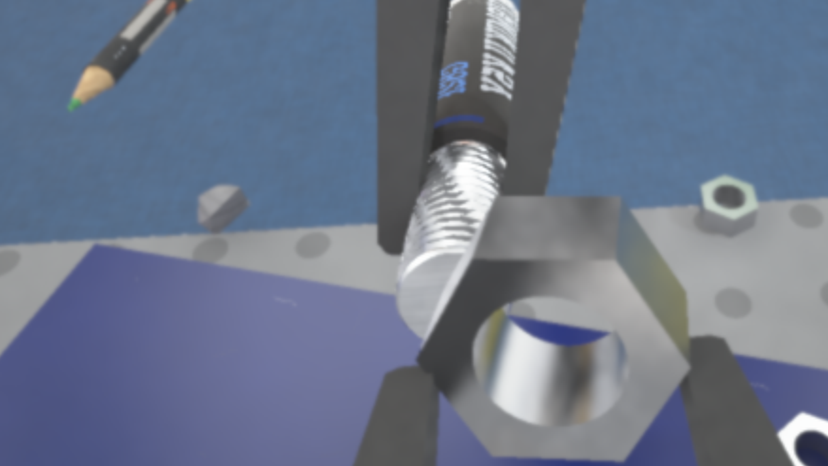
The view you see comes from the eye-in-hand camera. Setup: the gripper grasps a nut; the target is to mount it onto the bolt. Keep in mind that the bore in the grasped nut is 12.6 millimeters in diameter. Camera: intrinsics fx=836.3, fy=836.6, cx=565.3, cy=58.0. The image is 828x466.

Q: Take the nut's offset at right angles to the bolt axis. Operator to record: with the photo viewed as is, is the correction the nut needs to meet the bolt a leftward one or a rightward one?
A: Leftward
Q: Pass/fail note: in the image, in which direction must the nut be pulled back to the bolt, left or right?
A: Left
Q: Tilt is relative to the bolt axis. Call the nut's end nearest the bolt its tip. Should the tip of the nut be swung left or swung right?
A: It should be swung left.
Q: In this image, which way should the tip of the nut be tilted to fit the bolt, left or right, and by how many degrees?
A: Left, 9.9 degrees
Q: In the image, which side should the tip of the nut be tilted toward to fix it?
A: Left
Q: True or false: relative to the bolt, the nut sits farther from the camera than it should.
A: False
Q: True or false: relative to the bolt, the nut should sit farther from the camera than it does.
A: True
